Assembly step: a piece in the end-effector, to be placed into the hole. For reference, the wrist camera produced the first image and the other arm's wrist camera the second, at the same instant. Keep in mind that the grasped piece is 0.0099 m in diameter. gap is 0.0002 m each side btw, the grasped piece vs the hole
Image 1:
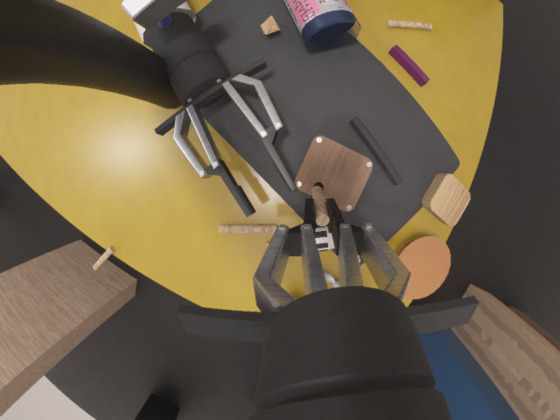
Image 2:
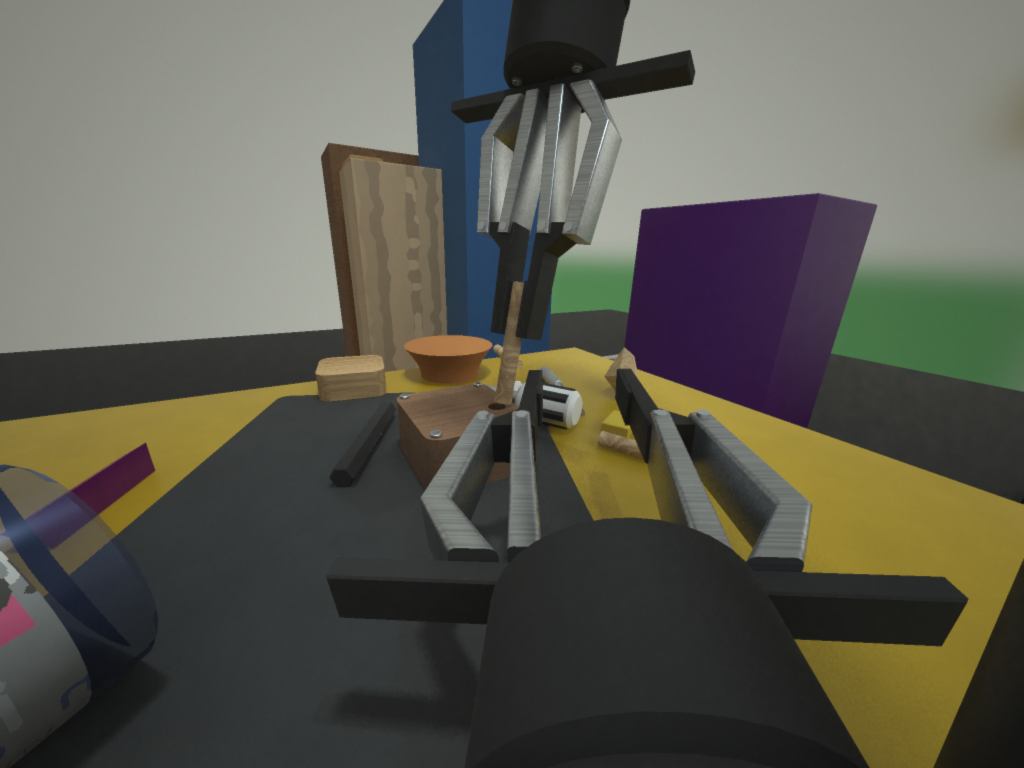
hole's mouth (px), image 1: (318, 187)
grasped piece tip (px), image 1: (317, 190)
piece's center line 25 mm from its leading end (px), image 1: (318, 199)
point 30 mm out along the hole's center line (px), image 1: (321, 190)
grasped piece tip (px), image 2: (502, 402)
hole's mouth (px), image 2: (496, 406)
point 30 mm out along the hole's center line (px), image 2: (497, 356)
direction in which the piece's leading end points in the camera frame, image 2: [-0.16, 0.97, 0.17]
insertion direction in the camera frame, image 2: [-0.03, 0.94, 0.34]
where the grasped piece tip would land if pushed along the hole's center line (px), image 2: (502, 405)
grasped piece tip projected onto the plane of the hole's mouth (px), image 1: (316, 190)
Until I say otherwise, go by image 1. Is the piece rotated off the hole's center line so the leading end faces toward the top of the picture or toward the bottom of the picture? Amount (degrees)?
12.8° up
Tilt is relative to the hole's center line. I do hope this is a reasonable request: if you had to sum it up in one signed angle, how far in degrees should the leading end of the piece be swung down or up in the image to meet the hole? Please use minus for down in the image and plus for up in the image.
-12.8°
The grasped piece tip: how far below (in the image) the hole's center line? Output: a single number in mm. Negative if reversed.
3.4
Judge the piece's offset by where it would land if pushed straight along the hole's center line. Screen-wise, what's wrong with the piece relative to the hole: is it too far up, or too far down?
It's too far down on the screen.
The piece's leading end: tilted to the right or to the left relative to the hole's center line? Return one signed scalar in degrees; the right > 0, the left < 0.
0.5
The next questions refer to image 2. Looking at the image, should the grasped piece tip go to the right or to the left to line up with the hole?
left
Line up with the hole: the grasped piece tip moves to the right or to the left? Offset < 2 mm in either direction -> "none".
left
